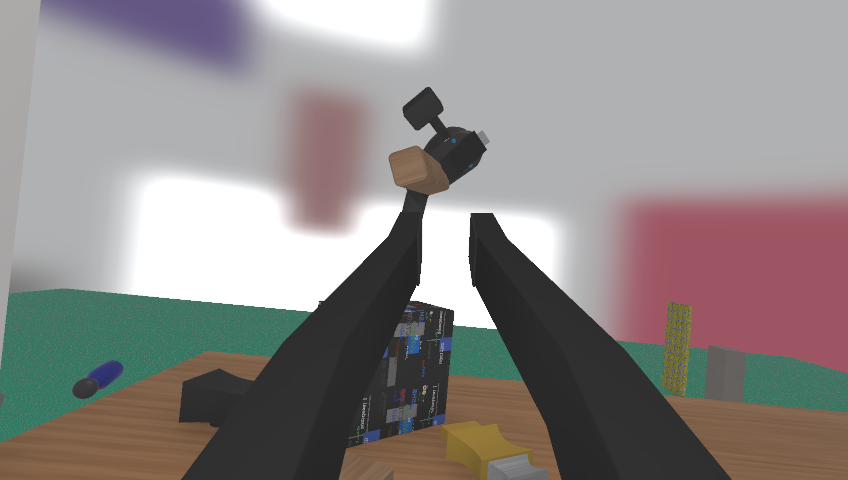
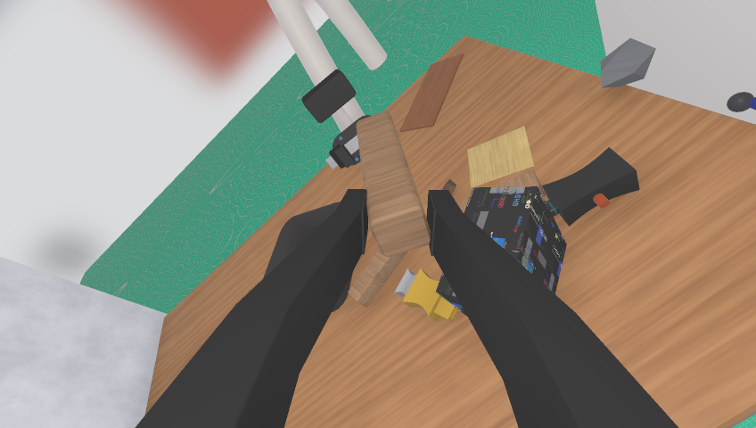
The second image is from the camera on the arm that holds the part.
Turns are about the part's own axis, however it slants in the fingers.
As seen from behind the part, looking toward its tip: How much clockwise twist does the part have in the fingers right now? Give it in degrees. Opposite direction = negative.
-17.5
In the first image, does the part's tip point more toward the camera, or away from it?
Toward
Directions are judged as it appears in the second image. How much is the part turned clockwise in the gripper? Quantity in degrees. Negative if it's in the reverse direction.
-17.5
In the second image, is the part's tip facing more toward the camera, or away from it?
Away
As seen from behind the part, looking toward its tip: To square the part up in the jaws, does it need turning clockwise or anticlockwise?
Clockwise
